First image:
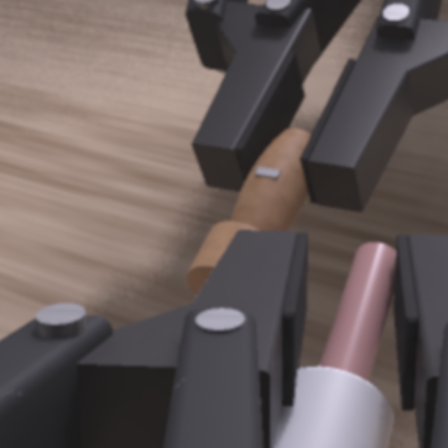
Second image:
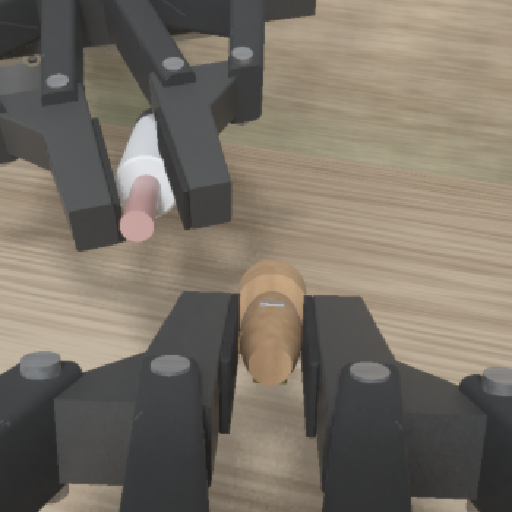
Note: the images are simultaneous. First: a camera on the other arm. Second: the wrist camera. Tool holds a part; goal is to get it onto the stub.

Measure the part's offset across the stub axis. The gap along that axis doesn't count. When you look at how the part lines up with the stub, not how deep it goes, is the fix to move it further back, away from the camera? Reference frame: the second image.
No
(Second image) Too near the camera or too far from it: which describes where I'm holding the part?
Too far from it.
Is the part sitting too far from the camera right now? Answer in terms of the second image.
Yes
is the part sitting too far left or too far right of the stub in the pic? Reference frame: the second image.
too far right
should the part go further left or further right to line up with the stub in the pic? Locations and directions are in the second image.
further left
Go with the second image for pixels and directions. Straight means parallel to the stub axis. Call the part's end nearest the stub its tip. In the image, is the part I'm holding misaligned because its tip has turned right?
Yes
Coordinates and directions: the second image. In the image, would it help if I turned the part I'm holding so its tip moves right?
No
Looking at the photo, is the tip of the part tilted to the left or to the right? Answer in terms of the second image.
To the right.
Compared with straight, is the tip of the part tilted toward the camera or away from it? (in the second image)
The tip is tilted 6° away from the camera.
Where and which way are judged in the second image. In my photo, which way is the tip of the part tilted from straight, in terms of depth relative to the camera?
Away from the camera
